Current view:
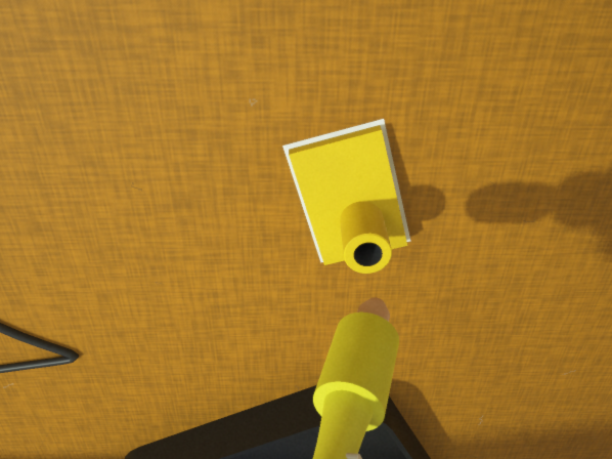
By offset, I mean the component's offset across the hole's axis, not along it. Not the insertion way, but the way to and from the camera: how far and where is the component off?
2.5 mm too far from the camera
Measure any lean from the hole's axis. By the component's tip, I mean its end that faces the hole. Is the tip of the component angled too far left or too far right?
Too far right
